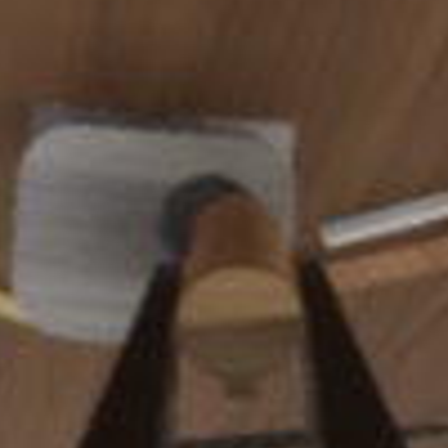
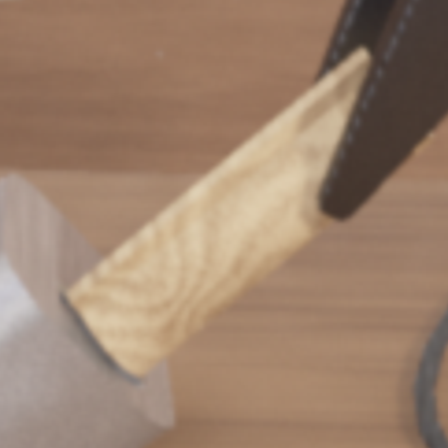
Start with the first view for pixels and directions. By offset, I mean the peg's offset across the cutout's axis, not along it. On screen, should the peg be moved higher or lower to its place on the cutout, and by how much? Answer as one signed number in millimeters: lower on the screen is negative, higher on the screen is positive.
+2.6 mm
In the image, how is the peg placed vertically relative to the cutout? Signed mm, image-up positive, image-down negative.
-2.6 mm
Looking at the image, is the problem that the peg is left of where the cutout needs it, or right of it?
It's right of it.
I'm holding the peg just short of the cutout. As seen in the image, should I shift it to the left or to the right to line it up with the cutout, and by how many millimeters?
To the left, 5.7 mm
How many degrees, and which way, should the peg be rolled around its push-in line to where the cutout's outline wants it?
5° clockwise.
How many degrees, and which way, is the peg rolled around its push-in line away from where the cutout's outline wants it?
5° counterclockwise.
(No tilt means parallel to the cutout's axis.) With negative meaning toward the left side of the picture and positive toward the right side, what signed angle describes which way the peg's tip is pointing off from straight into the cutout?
+3°
